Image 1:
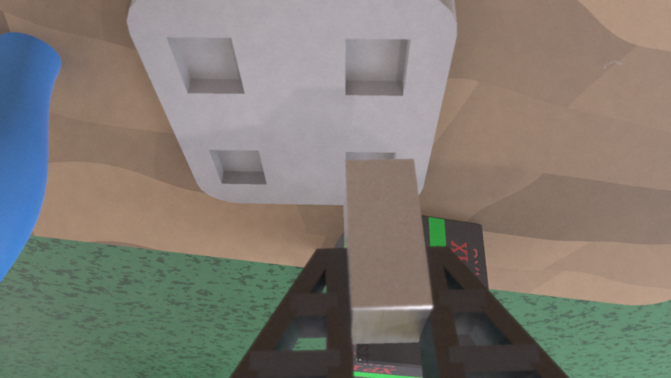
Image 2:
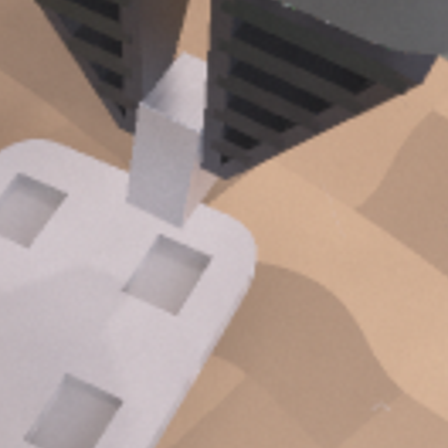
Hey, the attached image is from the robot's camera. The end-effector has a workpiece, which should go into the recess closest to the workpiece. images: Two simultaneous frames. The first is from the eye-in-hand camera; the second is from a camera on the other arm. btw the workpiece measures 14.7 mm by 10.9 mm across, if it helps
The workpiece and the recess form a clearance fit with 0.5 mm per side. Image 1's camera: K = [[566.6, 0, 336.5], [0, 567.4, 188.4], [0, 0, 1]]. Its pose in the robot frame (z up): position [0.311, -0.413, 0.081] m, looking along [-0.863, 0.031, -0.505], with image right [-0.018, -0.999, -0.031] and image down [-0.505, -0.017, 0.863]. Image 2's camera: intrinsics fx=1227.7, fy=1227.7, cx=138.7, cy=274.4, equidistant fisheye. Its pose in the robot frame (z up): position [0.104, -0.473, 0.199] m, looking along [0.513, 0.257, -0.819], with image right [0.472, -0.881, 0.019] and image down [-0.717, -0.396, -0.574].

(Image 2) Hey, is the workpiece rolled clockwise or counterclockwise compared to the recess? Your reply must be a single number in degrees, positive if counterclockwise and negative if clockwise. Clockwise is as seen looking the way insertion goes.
-2
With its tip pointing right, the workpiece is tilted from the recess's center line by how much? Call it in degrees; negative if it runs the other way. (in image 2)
-4
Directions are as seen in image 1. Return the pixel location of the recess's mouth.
(375, 69)
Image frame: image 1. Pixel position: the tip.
(376, 184)
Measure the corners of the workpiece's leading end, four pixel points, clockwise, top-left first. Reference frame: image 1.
(345, 159), (413, 157), (403, 206), (343, 207)
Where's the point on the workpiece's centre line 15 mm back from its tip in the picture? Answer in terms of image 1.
(382, 265)
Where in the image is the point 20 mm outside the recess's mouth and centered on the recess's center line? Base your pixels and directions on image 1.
(376, 155)
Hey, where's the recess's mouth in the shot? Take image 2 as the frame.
(167, 273)
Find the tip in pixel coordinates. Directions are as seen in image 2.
(173, 189)
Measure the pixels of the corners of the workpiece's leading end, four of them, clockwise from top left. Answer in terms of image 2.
(166, 149), (219, 176), (180, 230), (125, 202)
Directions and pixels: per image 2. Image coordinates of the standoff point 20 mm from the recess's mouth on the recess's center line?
(171, 209)
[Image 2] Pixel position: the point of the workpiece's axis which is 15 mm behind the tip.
(183, 131)
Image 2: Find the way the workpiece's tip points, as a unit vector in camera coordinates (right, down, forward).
[-0.09, 0.58, 0.81]
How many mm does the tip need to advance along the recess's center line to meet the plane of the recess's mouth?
25.8 mm
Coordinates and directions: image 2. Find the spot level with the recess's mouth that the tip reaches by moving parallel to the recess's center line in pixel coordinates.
(167, 273)
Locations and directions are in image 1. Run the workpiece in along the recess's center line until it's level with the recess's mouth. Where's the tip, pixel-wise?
(375, 68)
